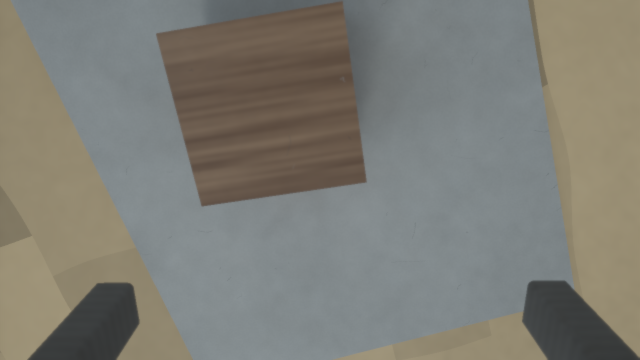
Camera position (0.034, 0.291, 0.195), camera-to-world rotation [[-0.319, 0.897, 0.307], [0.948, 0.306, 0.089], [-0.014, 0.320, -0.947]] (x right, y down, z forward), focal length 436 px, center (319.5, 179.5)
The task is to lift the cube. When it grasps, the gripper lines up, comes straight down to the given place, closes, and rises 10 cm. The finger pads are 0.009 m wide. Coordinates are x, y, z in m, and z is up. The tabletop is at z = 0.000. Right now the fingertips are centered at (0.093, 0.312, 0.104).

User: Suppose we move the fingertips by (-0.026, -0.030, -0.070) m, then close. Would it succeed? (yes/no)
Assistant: yes
